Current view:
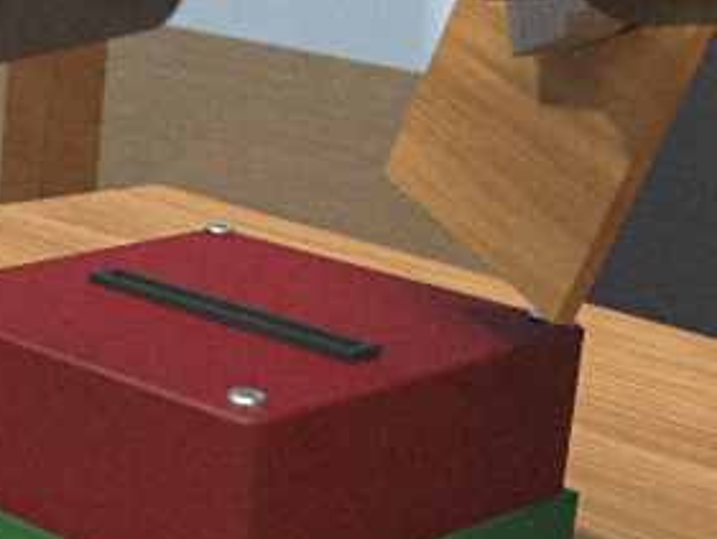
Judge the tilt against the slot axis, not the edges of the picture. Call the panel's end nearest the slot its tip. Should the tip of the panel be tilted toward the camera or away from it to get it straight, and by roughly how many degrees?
Toward the camera, 6°
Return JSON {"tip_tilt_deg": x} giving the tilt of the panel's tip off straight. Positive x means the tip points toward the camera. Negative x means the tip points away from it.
{"tip_tilt_deg": -6}
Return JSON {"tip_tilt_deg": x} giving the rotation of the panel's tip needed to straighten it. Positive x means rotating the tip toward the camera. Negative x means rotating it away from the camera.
{"tip_tilt_deg": 6}
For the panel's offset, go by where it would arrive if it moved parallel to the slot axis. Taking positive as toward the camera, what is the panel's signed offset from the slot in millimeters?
+3.2 mm
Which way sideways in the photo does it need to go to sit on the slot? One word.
left
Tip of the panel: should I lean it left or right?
Right.
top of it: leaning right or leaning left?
right
